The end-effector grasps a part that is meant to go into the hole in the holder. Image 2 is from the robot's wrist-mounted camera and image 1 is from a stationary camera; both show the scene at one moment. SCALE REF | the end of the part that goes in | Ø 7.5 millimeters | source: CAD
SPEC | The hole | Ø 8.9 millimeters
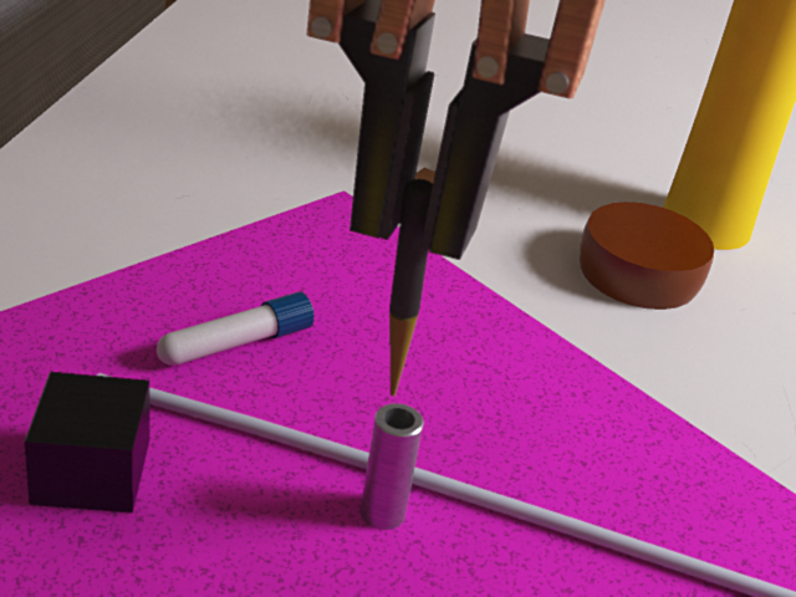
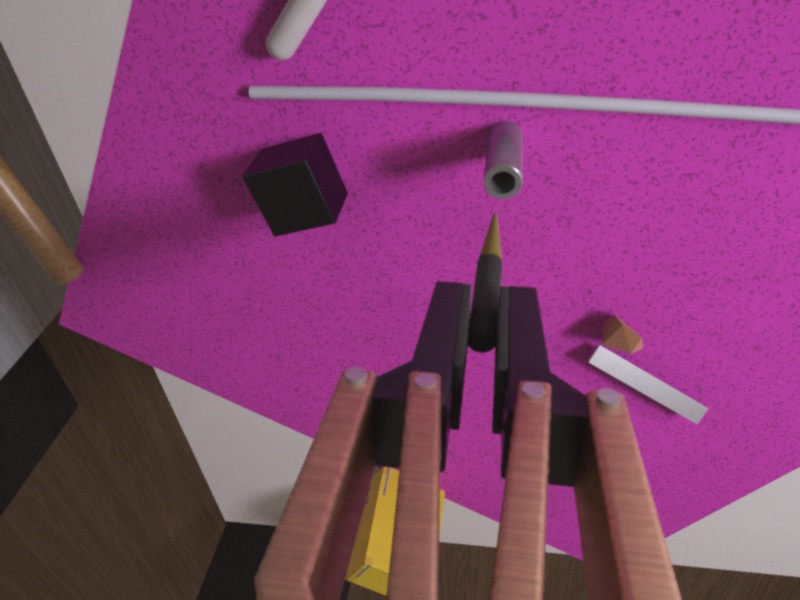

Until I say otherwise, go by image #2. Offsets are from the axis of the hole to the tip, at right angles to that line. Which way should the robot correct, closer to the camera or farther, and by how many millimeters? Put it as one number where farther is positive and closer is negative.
-5.6 mm

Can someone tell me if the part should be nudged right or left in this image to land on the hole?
It should be nudged right.

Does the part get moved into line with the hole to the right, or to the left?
right

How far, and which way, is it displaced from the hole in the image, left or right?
2.2 mm left
